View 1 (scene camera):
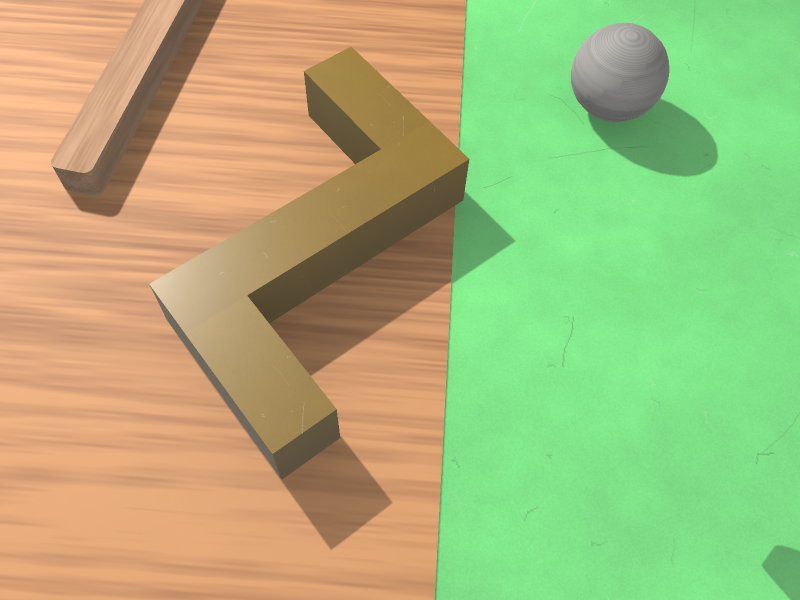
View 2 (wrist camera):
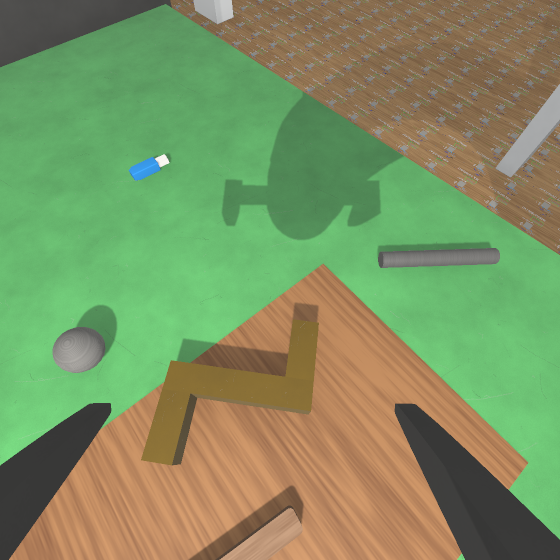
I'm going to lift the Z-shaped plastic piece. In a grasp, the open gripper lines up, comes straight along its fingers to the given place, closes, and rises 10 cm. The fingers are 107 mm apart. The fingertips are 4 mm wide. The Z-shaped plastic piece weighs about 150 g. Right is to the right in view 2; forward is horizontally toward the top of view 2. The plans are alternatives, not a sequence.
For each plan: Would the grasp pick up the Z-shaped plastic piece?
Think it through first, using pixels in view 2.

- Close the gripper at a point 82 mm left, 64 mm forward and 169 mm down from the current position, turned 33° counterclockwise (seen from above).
Open fingertips: (124, 389) and (229, 326)
Their height above the table: 21 mm
Way in: clear.
The fingers overlap it by 9 mm from their tips.
They meet a corner or a slope.
That's too steep for friction to hold.
Answer: No

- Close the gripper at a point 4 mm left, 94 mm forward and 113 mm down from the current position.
Open fingertips: (196, 302) and (326, 302)
Their height above the table: 77 mm
Way in: clear.
Between the pads: nothing. They close 75 mm to the side of it.
Answer: No

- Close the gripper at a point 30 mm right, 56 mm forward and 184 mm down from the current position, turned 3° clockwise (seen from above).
Open fingertips: (244, 365) and (355, 371)
Their height above the table: 6 mm
Way in: a finger hits the Z-shaped plastic piece at (239, 381).
Answer: No

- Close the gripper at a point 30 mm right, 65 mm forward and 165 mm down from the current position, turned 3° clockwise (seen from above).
Open fingertips: (243, 350) and (359, 357)
Their height above the table: 25 mm
Way in: clear.
The fingers overlap it by 4 mm from their tips.
Width at the pads: 25 mm
Once gripped, the pads press on it about 5° from head-on.
Weight: about 150 g
Center of mass: (240, 387)
The pads can hold that.
Answer: Yes

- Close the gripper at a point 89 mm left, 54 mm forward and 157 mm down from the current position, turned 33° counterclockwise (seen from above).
Open fingertips: (107, 398) and (220, 331)
Their height above the table: 33 mm
Way in: clear.
Between the pads: nothing. They close 6 mm short of it.
Answer: No
